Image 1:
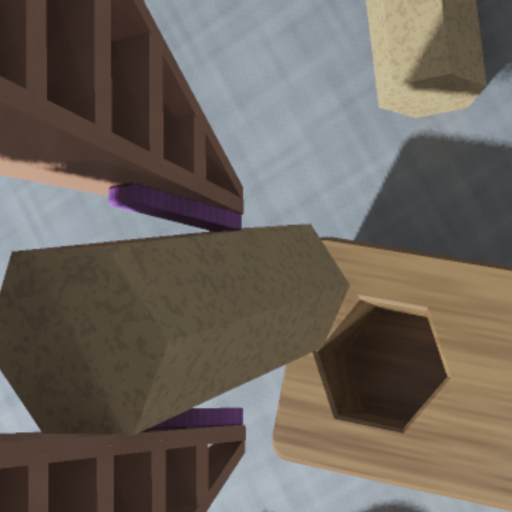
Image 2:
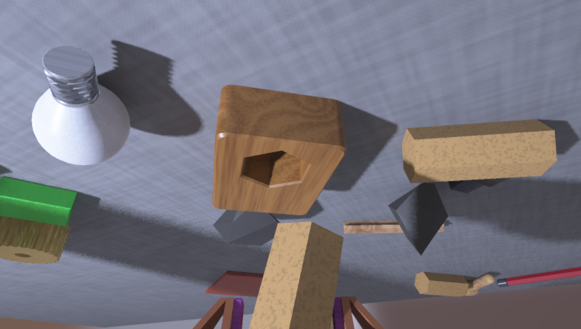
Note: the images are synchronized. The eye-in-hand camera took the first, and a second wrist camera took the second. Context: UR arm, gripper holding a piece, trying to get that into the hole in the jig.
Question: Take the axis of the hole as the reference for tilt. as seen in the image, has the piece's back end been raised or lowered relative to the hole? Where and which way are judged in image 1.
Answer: it's been lowered.
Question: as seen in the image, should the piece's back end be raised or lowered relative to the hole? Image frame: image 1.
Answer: it should be raised.
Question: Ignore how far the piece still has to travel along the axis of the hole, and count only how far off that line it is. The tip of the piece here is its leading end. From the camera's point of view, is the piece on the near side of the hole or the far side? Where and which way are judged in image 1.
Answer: The far side.
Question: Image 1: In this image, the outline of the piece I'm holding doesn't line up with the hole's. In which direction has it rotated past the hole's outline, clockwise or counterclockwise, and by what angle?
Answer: Counterclockwise, 12°.
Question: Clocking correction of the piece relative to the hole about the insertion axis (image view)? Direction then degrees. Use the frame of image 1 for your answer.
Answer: CW 12 deg
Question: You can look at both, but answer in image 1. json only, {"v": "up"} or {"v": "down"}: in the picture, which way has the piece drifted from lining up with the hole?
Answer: {"v": "up"}
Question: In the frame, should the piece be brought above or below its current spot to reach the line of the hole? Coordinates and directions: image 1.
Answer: Below
